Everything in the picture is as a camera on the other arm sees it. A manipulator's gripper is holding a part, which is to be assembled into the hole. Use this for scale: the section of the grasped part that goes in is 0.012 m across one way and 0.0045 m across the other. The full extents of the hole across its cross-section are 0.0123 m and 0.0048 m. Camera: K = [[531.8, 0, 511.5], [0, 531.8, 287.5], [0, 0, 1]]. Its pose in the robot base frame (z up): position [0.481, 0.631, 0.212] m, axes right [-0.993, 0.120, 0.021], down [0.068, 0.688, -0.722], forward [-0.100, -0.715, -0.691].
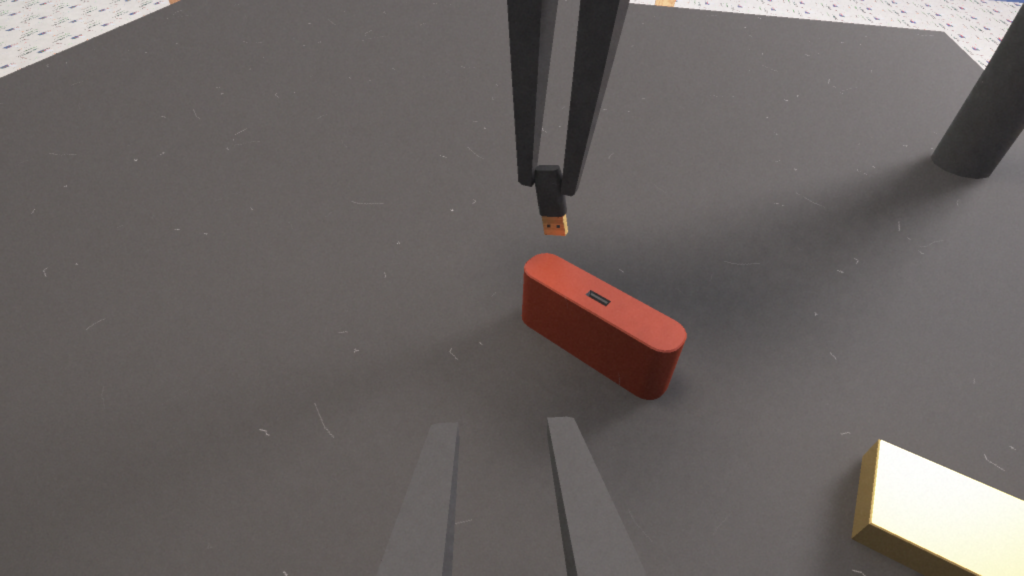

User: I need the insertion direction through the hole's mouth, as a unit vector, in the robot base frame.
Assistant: [0.00, 0.00, -1.00]
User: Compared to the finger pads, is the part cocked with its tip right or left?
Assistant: Right
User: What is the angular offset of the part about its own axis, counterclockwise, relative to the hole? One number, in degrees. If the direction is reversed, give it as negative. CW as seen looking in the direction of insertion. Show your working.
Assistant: Across its tip, its midline runs from [545, 232] to [566, 234]
Matched to the hole, that would run from [547, 230] to [565, 235]
So it's rolled about 19° counterclockwise
=> 19
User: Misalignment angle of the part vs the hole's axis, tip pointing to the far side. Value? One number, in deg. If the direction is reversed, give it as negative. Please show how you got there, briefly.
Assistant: Tip at [556, 233]
30 mm back along its center line: [549, 181]
If it were straight, that would be at [560, 185]
The difference has a component of 3.4 px to the far side
At about 1.11 px/mm, that's 3.4 / 1.11 = 3.1 mm
Its top leans asin(3.1 / 30) = 6° that way, so its tip points to the near side
=> -6
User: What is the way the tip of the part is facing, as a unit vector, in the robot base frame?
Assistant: [-0.17, 0.16, -0.97]
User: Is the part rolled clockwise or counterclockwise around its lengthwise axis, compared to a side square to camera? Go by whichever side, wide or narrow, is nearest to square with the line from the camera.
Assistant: Clockwise
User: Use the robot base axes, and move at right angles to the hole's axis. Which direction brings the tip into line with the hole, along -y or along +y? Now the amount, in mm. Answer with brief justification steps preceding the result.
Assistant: Move right ≈ 25.5 mm, along [-0.96, 0.29, 0.00]
Move to the far side ≈ -36.4 mm, along [-0.29, -0.96, 0.00]
y: 25.5 × 0.29 + -36.4 × -0.96 = 42.3 mm
=> 42.3 mm +y
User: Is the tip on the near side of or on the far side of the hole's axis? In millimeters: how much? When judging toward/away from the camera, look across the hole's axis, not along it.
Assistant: 36.4 mm to the far side
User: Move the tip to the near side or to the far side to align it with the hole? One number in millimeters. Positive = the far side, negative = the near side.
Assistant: -36.4
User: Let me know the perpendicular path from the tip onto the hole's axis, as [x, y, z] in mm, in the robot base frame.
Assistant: [-13.8, 42.2, 0.0]
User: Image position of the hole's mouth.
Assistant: [598, 298]
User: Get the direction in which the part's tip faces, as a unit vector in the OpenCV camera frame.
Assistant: [0.17, 0.80, 0.58]
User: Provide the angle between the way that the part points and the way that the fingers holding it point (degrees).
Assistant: 13
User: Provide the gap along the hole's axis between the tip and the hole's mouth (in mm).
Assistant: 8.0
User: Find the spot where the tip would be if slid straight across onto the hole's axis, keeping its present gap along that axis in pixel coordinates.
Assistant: [600, 286]
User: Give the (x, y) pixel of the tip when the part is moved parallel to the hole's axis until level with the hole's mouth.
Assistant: [554, 245]
